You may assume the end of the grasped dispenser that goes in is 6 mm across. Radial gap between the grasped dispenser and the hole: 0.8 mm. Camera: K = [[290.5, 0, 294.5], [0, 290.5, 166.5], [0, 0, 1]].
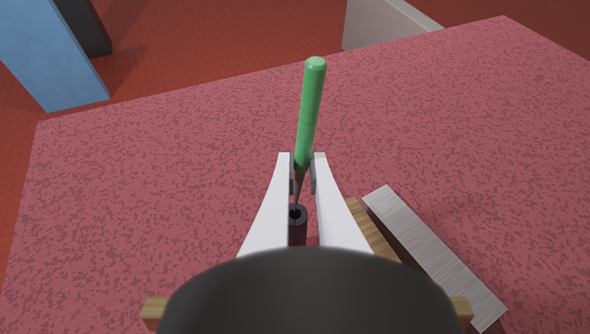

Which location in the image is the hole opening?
(295, 213)

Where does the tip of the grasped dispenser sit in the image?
(294, 210)

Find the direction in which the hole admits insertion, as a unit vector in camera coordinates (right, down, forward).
[0.00, 0.62, 0.78]

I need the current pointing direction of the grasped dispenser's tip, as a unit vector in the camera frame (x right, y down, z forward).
[-0.08, 0.62, 0.78]

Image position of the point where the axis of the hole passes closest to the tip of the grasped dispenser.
(295, 213)

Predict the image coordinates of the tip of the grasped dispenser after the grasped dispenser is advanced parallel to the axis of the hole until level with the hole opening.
(294, 210)

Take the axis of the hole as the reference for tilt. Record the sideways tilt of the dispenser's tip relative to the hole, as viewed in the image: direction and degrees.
Left, 4°

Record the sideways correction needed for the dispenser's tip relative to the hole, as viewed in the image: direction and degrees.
Right, 4°

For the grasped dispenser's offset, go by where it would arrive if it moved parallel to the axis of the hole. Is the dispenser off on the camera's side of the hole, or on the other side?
the other side
